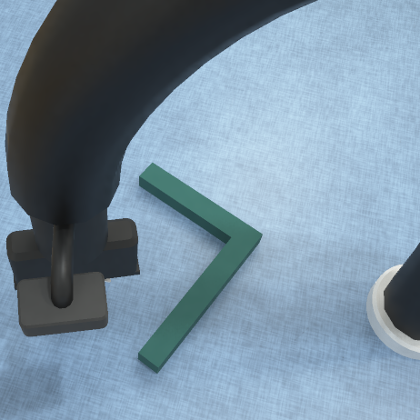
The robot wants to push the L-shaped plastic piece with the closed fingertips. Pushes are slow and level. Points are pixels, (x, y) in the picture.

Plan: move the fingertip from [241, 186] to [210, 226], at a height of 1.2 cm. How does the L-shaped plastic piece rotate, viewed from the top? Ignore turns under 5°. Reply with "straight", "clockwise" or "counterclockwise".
straight
